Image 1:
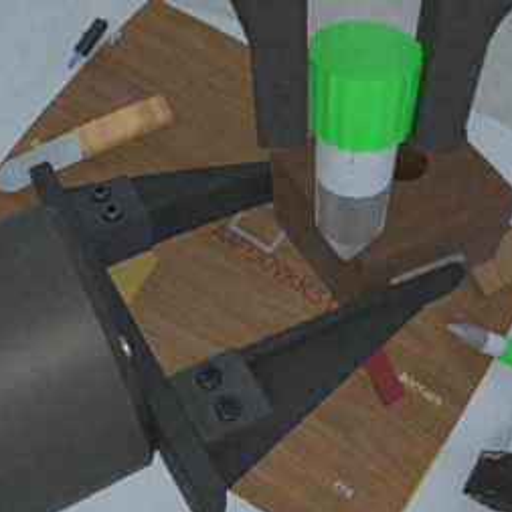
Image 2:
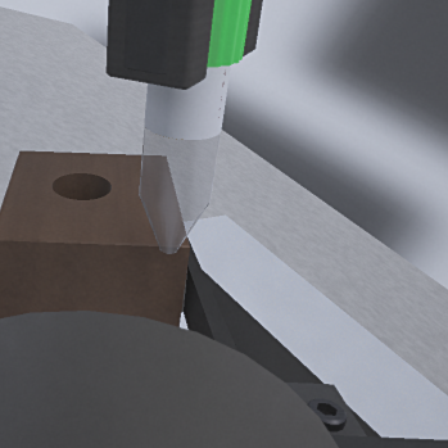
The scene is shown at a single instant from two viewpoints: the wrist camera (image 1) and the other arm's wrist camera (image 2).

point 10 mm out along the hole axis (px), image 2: (82, 149)
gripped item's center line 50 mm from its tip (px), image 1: (363, 73)
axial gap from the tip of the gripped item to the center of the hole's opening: 0.2 mm
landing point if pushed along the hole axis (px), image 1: (346, 254)
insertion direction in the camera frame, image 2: [-0.03, 0.89, 0.45]
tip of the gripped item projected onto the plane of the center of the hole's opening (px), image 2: (168, 249)
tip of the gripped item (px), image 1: (346, 253)
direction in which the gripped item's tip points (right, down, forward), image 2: [-0.03, 0.89, 0.45]

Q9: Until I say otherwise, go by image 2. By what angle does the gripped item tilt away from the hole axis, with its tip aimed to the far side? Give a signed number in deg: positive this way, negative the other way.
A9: 0

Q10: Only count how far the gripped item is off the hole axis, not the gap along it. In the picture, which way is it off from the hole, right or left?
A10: right
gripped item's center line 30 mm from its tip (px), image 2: (184, 110)
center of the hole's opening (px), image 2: (81, 186)
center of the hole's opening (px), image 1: (398, 160)
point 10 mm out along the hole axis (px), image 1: (403, 131)

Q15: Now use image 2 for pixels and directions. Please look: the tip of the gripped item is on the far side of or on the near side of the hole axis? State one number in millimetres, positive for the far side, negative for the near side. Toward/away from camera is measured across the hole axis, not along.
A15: -26.5

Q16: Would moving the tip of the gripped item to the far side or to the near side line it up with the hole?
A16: far side
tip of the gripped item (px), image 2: (168, 249)
